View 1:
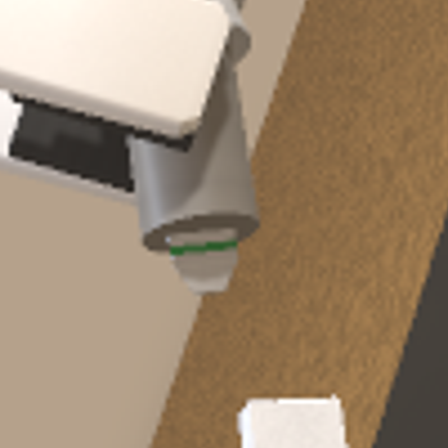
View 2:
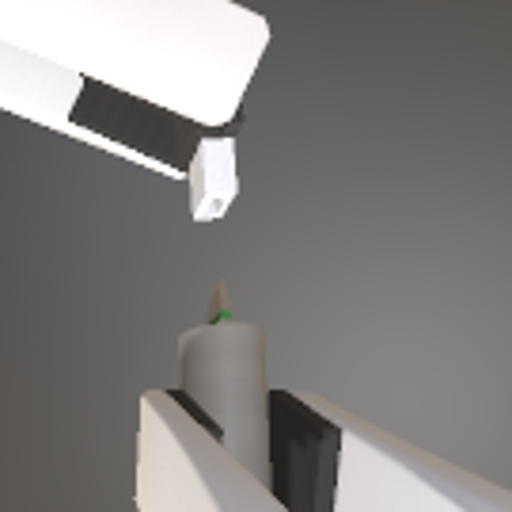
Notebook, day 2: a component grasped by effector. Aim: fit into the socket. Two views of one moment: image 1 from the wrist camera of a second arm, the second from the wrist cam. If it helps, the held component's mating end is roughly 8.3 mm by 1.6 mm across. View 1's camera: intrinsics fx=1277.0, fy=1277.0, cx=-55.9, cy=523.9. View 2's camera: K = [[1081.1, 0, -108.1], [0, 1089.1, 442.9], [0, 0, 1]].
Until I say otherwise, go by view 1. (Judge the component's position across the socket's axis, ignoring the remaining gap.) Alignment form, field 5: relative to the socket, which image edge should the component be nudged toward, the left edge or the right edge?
Right edge

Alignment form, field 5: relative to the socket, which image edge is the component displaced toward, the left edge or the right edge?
Left edge

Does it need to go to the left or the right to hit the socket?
right

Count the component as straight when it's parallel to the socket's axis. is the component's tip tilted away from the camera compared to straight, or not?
yes

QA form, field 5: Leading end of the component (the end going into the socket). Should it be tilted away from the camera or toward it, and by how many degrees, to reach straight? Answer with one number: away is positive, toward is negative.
-3°

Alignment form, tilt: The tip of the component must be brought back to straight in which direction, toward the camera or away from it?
The tip must be brought back 3° toward the camera.

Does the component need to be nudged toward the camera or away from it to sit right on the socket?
Away from it

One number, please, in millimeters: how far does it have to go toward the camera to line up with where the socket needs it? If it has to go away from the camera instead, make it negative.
-4.7 mm

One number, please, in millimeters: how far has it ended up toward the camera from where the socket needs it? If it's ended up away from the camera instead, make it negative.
+4.7 mm
